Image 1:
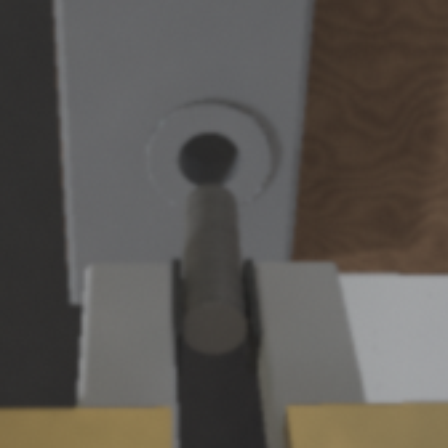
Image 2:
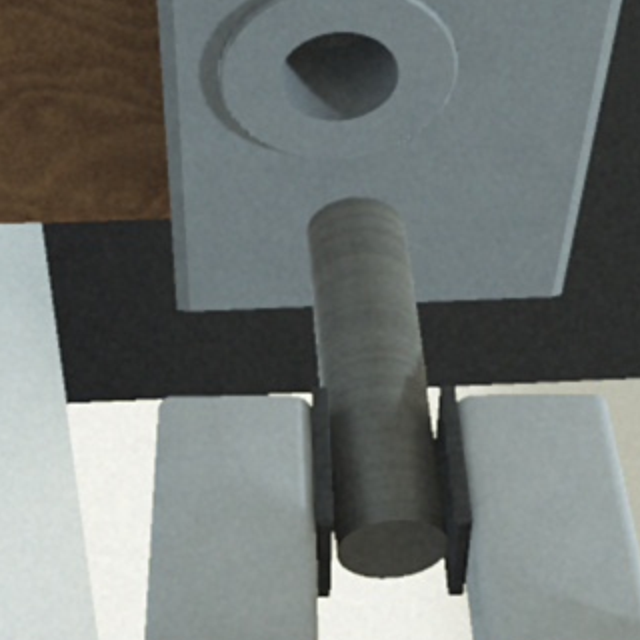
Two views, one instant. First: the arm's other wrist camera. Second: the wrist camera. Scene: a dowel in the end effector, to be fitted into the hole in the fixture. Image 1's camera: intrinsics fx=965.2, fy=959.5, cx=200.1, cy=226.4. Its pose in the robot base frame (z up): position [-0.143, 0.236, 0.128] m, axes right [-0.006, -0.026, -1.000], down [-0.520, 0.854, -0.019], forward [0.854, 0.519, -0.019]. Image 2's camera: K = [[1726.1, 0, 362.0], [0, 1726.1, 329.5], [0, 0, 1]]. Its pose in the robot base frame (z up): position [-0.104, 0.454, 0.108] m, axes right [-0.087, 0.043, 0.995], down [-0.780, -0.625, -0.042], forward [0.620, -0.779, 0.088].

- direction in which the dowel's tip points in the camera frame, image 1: [0.00, -0.52, 0.86]
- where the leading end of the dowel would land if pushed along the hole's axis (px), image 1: (209, 155)
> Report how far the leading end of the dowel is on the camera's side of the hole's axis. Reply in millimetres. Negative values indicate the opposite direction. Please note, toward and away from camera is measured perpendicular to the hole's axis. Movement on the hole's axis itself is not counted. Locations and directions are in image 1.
1.1
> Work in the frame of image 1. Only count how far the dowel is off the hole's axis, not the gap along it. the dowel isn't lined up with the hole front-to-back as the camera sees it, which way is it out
forward, toward the camera
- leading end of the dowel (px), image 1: (210, 207)
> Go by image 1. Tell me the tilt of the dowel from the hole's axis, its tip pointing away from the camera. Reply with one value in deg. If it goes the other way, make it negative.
0.2
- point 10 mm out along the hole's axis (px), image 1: (209, 184)
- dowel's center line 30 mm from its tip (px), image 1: (213, 301)
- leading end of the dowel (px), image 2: (355, 230)
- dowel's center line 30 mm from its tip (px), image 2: (384, 481)
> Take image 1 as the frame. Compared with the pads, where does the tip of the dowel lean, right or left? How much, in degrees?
right, 2.8 degrees
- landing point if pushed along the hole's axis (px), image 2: (339, 85)
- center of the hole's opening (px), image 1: (209, 160)
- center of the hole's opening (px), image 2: (338, 77)
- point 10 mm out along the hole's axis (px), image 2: (346, 144)
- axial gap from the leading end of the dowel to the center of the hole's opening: 21.0 mm
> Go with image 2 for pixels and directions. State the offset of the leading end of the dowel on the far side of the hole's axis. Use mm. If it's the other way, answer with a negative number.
1.1
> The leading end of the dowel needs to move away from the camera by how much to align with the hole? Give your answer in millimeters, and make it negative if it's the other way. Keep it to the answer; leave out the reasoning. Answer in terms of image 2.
-1.1
